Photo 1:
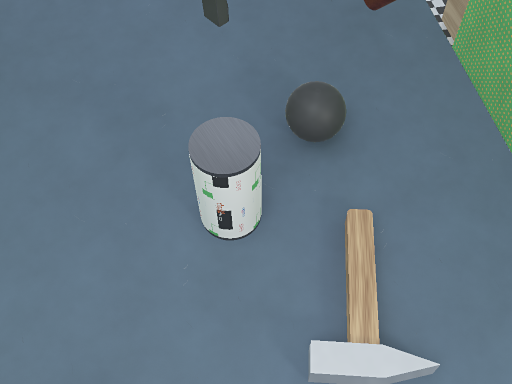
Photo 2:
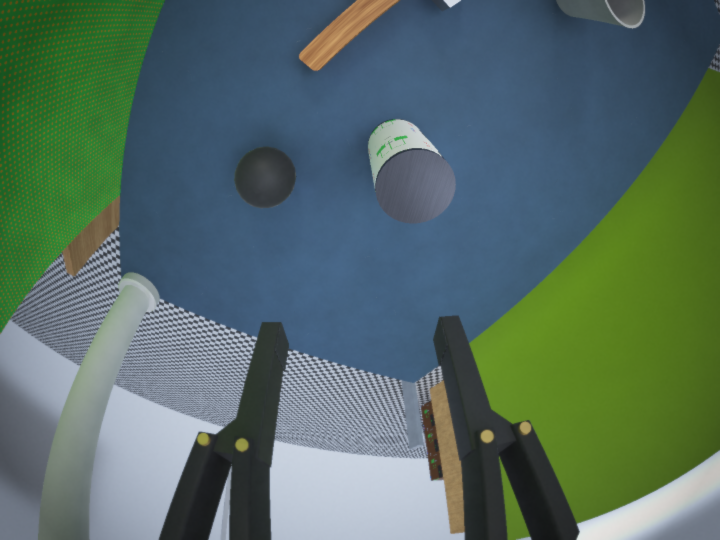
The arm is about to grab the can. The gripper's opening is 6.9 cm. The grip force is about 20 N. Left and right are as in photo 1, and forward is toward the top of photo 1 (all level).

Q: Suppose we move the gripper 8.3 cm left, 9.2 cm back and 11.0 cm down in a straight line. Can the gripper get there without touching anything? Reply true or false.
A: true
